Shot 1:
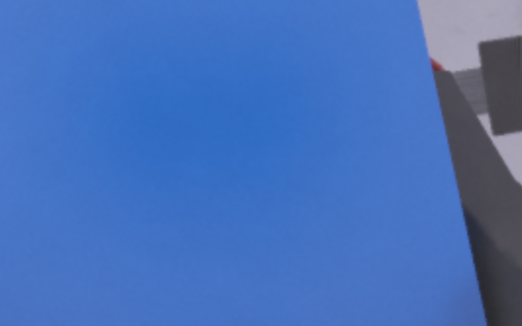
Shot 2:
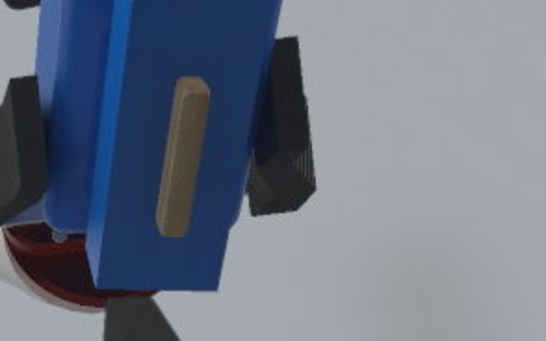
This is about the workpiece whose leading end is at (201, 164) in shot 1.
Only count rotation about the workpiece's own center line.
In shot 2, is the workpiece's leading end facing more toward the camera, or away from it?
toward
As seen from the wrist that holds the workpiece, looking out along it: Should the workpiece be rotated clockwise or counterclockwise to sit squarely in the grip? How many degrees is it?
9.8 degrees clockwise
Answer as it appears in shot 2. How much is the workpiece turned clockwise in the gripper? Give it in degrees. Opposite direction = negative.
9.8
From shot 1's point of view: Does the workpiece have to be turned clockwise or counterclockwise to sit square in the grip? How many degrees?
9.8 degrees clockwise
